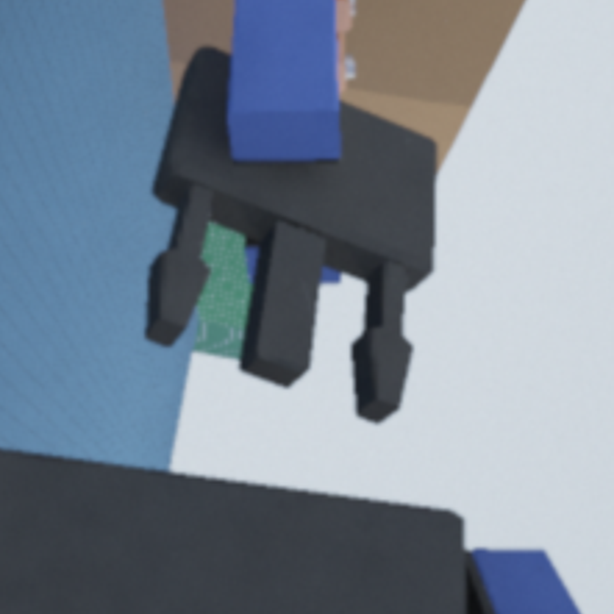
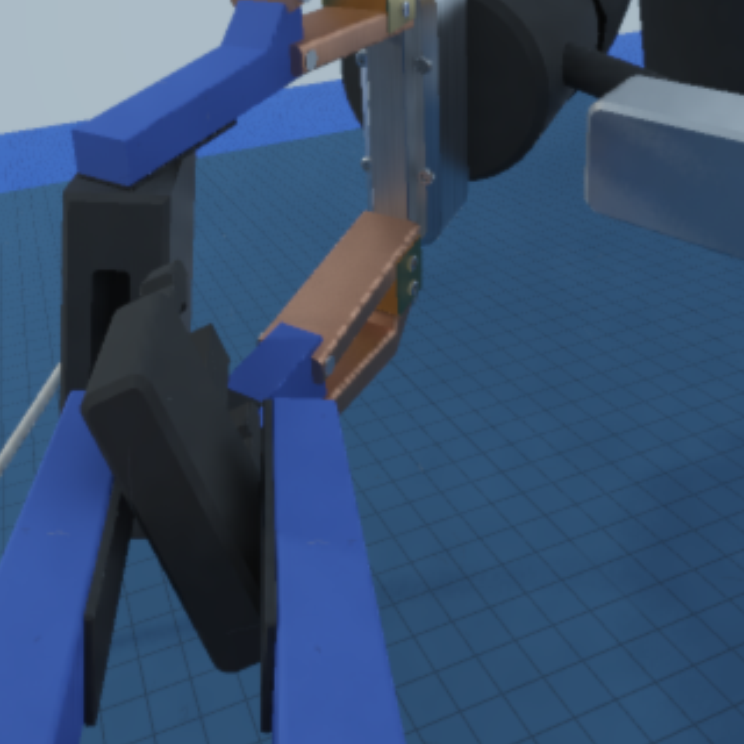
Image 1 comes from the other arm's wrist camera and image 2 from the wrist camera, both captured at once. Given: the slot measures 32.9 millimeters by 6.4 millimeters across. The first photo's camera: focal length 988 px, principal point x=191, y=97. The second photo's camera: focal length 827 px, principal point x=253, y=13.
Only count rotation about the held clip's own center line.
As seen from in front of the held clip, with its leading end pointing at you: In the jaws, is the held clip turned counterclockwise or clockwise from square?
Clockwise

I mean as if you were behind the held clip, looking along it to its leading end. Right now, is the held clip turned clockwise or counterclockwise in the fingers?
Counterclockwise

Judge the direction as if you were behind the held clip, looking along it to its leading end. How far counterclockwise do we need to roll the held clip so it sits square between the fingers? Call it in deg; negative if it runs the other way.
-28

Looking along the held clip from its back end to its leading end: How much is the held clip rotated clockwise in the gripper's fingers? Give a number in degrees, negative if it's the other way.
-28
